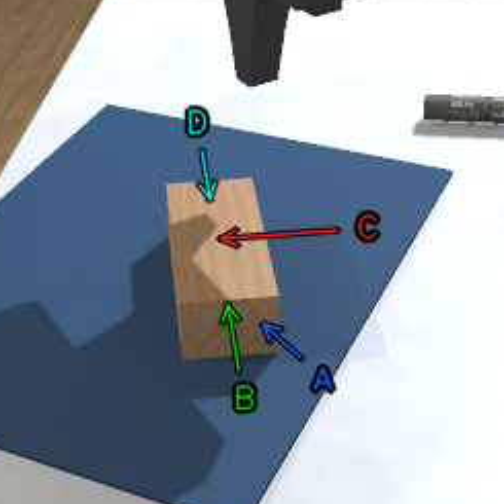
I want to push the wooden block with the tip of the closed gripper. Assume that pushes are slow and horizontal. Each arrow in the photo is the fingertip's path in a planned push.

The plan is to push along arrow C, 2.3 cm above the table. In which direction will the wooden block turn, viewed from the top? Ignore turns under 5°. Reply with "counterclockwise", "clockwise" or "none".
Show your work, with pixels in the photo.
The push goes from [337, 230] to [220, 238].
In the photo, it goes mostly left.
The center of mass is at [219, 263]. Projected to the push's height, it's at [218, 253].
The push's line passes above the center of mass.
Pushing left, above the center of mass, turns it counterclockwise.
Answer: counterclockwise
